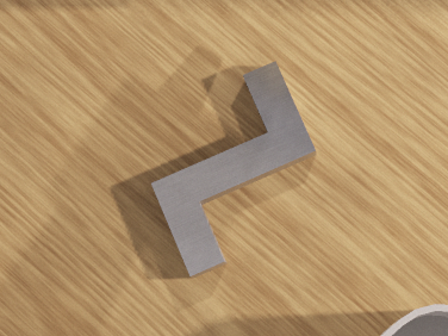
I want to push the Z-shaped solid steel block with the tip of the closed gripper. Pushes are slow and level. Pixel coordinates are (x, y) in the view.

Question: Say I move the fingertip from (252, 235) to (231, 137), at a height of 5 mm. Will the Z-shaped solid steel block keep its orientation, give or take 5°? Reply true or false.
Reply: true
